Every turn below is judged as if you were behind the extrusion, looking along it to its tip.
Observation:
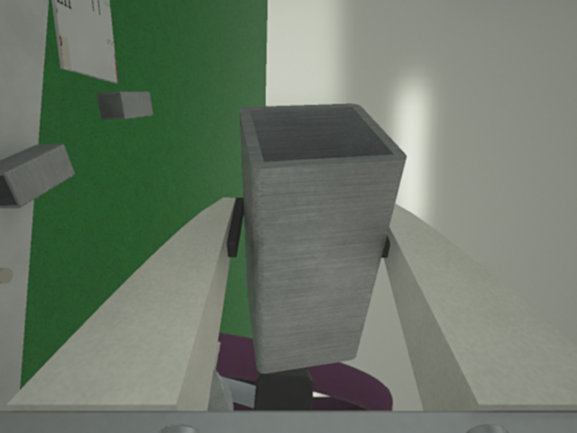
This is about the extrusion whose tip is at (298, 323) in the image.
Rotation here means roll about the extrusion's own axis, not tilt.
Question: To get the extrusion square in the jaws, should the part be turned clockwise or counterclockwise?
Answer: clockwise

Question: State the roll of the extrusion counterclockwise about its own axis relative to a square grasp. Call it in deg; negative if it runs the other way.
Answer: 10
